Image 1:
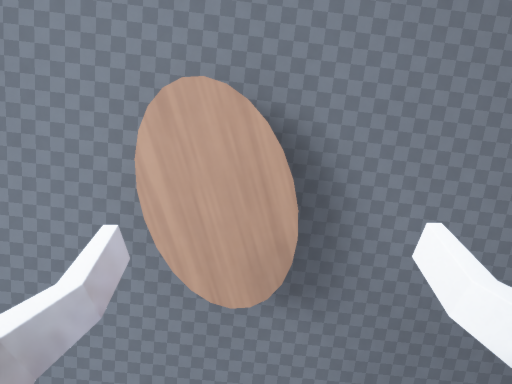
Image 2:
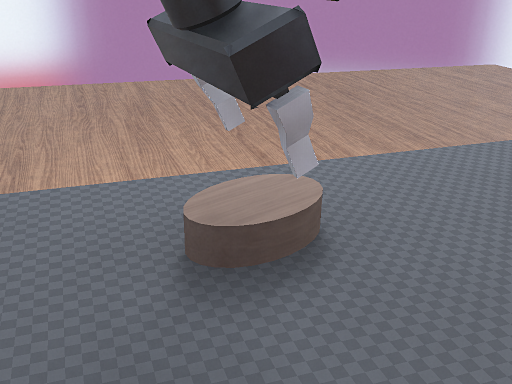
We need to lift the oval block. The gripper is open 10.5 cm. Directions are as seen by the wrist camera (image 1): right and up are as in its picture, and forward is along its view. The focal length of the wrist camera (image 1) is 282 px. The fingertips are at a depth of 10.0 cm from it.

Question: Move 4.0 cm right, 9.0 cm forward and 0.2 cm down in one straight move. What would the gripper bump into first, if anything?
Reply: The oval block

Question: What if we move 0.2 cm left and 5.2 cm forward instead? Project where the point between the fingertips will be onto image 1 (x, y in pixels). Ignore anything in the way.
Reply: (262, 224)

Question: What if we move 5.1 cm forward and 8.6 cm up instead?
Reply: (266, 64)
